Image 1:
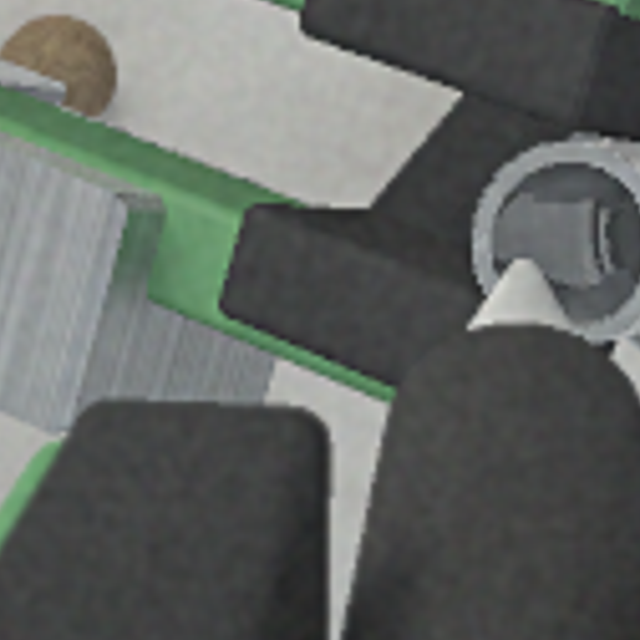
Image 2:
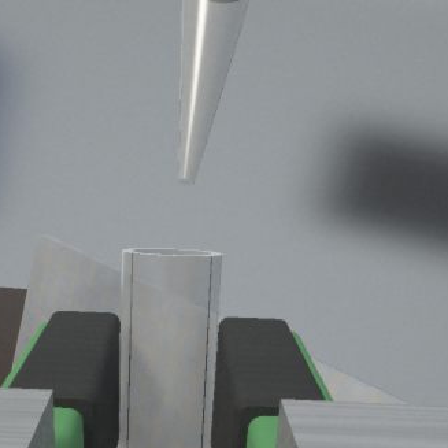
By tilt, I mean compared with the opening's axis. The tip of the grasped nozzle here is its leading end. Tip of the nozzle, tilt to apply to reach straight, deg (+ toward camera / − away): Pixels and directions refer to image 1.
15.8°
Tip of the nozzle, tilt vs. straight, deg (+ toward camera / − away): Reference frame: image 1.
-15.8°
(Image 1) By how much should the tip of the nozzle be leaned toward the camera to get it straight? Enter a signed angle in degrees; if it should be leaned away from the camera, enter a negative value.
15.8°
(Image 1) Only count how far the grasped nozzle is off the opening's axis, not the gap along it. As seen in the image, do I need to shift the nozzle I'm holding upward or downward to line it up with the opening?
upward
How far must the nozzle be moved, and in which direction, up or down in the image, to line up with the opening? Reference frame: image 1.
2 mm up
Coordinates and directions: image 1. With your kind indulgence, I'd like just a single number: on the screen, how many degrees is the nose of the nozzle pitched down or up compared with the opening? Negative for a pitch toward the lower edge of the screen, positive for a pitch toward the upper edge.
+14.8°
